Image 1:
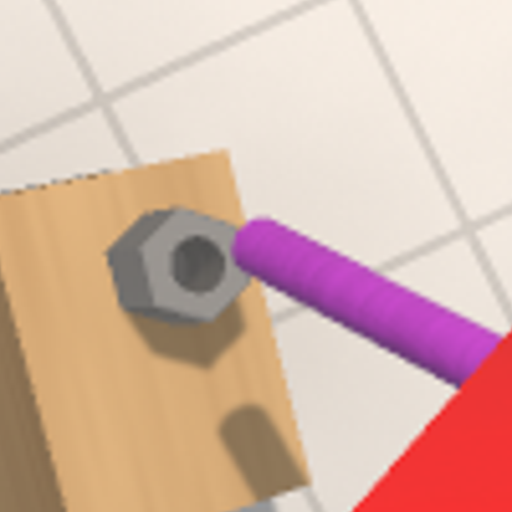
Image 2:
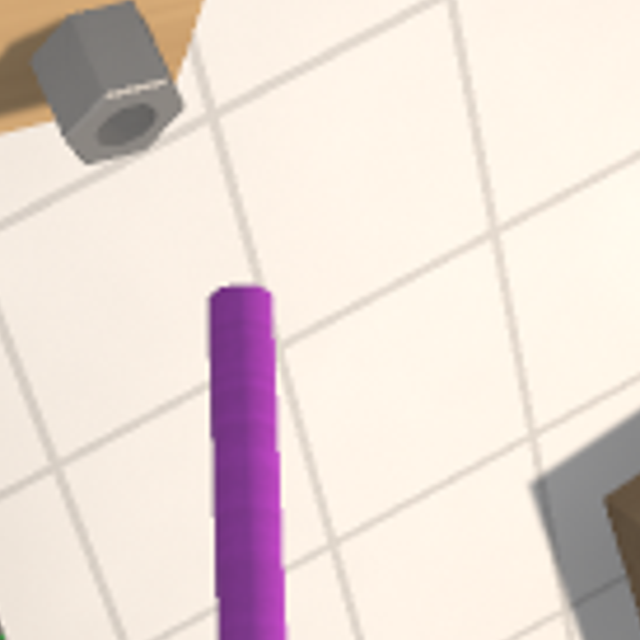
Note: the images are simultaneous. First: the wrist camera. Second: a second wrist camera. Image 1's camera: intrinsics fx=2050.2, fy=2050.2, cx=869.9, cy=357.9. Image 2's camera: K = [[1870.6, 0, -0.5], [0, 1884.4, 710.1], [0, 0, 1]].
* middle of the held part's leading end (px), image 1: [258, 246]
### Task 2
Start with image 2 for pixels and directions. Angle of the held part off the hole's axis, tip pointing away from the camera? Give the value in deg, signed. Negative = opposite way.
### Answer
7.2
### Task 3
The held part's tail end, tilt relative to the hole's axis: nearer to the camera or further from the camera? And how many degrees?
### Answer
nearer, 7.2°
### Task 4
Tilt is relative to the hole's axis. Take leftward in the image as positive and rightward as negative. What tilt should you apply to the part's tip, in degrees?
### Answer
19.6°
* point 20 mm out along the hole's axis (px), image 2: [196, 283]
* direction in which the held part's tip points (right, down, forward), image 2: [0.01, -0.96, 0.29]
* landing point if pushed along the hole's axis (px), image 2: [148, 98]
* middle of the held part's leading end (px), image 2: [239, 300]
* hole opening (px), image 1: [198, 264]
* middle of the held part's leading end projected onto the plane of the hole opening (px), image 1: [162, 258]
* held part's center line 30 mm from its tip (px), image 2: [249, 577]
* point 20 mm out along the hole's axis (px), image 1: [274, 256]
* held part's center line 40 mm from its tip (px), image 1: [480, 362]
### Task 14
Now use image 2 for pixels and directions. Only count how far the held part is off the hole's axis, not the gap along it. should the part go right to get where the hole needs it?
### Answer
no
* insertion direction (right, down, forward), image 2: [-0.35, -0.90, 0.26]
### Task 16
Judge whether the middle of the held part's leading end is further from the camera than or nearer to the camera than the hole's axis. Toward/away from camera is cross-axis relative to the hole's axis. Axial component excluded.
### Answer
nearer
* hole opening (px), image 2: [126, 125]
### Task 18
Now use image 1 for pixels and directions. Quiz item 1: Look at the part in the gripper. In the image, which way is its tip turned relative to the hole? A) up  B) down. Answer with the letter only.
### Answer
A
